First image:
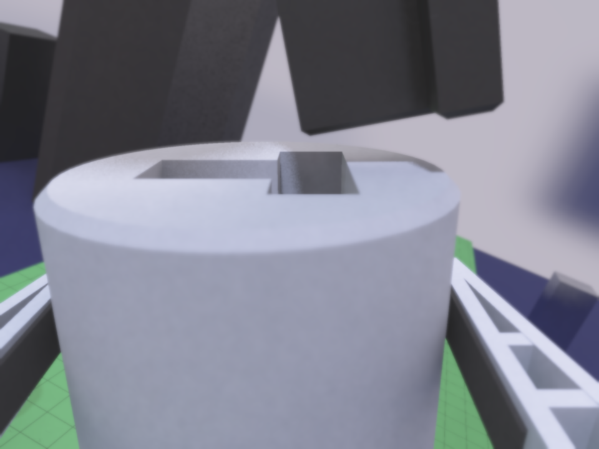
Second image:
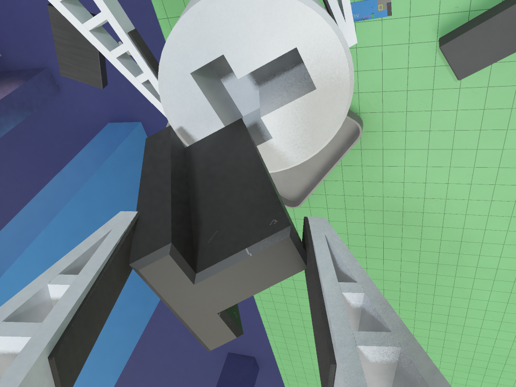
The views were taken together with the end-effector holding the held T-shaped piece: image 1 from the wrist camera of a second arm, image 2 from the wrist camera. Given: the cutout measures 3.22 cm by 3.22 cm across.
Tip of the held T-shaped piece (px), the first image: (388, 118)
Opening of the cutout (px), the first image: (248, 168)
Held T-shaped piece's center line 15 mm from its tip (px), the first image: (375, 24)
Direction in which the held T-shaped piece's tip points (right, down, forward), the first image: [0.19, 0.93, 0.31]
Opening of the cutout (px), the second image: (260, 93)
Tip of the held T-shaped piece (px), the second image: (209, 152)
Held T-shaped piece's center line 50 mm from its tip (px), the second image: (228, 242)
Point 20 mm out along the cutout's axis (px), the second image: (263, 119)
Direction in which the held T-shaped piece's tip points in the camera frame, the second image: [-0.20, -0.48, 0.85]
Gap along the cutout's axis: 7.3 mm
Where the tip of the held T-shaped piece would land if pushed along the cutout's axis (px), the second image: (211, 141)
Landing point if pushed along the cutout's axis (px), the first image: (385, 160)

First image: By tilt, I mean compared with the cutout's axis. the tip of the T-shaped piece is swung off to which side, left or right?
right

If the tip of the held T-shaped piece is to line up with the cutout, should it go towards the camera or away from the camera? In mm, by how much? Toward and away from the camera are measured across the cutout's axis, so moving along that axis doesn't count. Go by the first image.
Towards, 7.7 mm

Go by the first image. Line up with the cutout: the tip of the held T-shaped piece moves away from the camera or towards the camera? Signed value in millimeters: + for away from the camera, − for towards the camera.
-7.7

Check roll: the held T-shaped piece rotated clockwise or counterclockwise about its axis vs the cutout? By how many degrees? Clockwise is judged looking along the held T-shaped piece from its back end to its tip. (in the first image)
Clockwise, 3.5 deg

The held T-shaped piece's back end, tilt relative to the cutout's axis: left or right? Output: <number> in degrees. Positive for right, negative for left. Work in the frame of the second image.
9.0

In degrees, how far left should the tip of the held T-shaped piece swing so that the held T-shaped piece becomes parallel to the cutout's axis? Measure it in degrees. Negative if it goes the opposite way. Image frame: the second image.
-9.0
